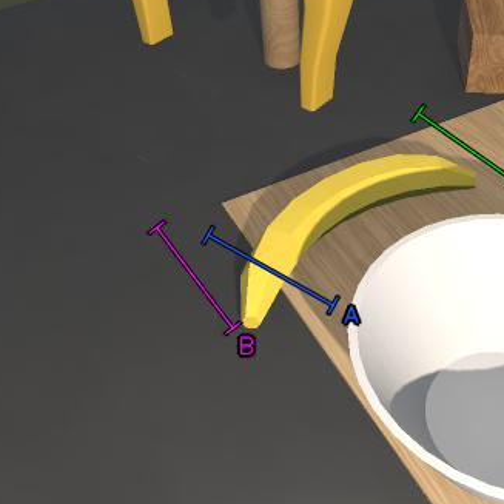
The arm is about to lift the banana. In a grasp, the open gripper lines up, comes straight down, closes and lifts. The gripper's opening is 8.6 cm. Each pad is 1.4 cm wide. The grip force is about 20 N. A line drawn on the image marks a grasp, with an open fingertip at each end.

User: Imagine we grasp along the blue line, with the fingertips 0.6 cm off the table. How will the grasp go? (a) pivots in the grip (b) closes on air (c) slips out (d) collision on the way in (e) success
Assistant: e
